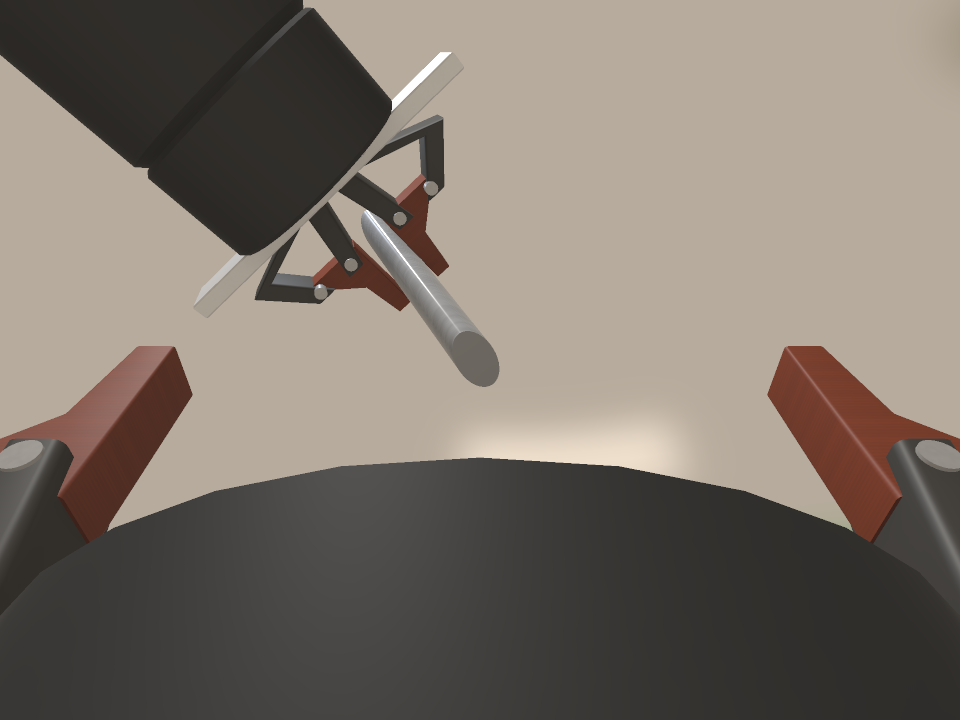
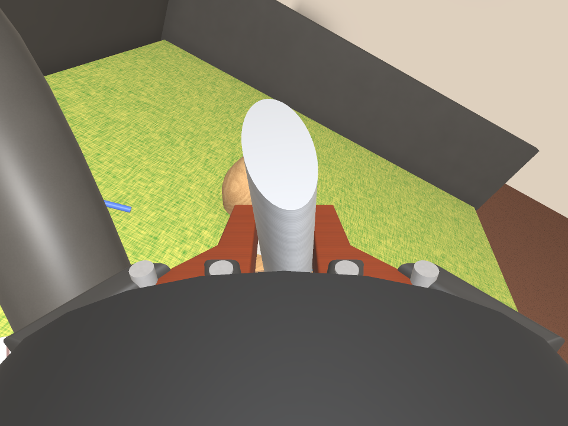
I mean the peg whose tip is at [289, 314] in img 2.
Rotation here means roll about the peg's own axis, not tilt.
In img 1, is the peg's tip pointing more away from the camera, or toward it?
toward
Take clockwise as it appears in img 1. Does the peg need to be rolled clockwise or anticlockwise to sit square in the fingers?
anticlockwise
